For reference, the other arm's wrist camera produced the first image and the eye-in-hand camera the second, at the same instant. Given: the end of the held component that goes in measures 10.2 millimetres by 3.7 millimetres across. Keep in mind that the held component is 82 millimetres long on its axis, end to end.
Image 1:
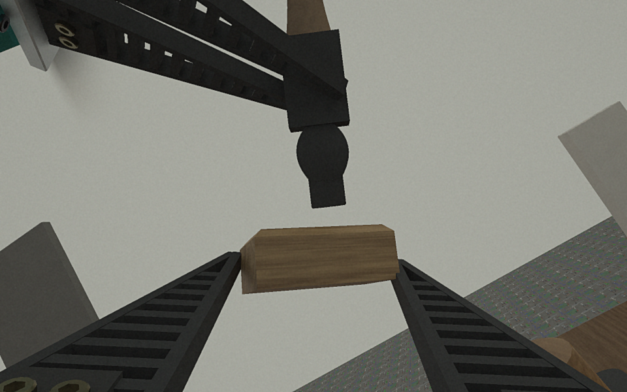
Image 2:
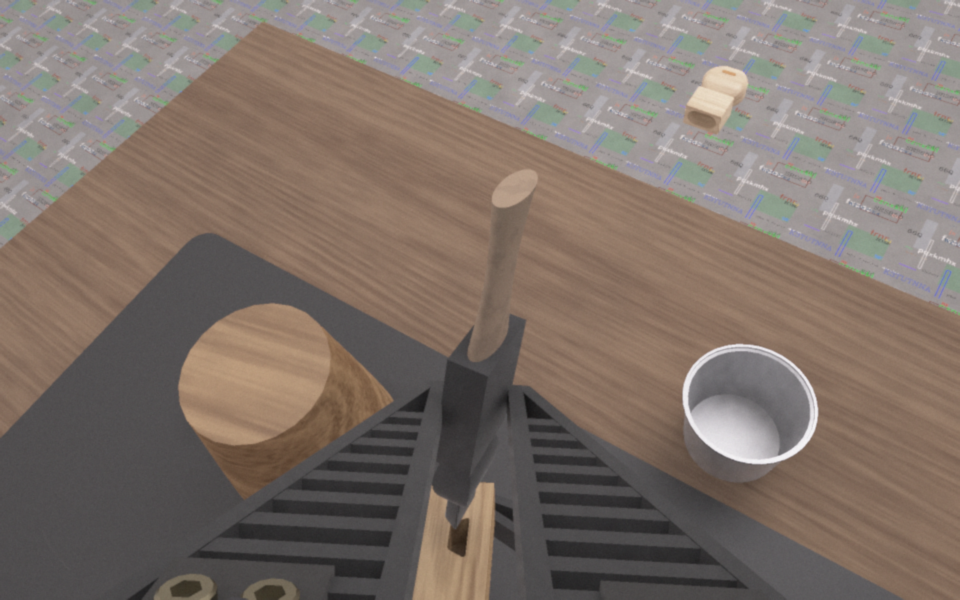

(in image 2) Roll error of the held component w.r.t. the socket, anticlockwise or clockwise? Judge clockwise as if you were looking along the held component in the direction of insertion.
Clockwise

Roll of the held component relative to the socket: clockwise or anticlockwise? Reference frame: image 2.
Clockwise

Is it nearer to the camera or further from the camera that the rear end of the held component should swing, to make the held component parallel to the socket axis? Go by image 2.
Further

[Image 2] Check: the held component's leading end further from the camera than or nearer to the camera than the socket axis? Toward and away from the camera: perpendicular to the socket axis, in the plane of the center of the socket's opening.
Further

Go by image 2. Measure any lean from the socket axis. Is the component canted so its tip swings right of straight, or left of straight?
Left

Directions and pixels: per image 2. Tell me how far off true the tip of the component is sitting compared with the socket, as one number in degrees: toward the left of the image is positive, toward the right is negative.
8°

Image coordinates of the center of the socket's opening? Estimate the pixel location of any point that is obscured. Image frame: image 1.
(324, 229)

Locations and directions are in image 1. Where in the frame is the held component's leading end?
(328, 206)

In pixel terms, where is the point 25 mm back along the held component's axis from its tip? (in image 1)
(319, 123)

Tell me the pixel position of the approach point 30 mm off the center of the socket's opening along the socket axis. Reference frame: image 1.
(314, 131)

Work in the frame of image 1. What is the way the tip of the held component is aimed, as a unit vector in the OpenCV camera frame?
[0.11, 0.99, -0.06]

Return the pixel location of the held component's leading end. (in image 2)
(458, 509)

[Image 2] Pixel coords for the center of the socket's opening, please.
(458, 536)

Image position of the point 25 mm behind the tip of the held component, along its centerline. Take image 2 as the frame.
(471, 434)

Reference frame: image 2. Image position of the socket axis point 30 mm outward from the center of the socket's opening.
(452, 438)

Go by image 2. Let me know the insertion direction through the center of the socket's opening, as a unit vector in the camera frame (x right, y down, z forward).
[0.03, 0.84, 0.54]

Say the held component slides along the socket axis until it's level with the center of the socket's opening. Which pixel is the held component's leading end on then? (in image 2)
(459, 529)

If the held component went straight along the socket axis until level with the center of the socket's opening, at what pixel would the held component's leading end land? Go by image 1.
(331, 228)
